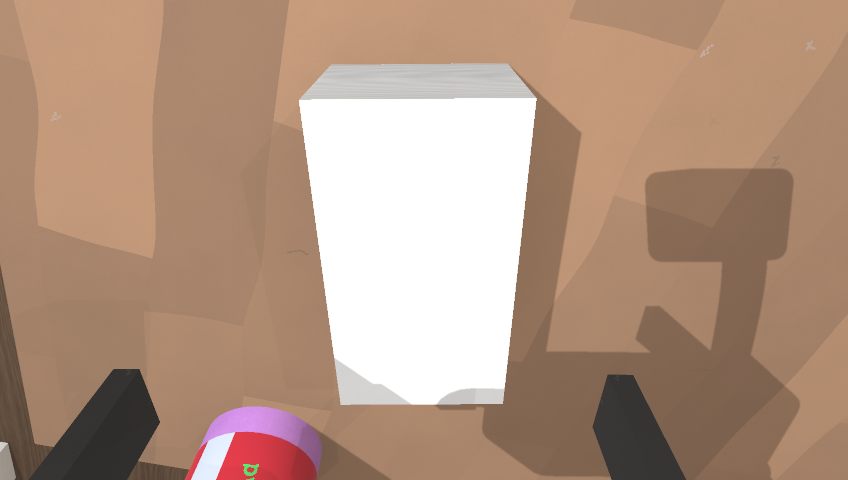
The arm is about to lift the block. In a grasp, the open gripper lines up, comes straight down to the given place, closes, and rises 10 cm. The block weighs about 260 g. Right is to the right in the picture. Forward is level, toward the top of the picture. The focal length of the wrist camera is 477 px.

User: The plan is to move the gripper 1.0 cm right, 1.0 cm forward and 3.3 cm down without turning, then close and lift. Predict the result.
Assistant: The fingers miss it, and close on air.

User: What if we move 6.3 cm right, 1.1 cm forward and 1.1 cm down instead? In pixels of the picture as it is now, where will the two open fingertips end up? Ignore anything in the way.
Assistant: [417, 326] and [844, 331]

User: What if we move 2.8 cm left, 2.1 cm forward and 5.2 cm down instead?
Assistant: [126, 215] and [467, 220]

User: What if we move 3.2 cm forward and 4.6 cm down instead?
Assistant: [199, 188] and [568, 193]

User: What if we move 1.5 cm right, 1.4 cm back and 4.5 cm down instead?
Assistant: [275, 316] and [592, 320]

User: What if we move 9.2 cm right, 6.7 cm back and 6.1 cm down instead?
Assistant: [489, 391] and [740, 394]
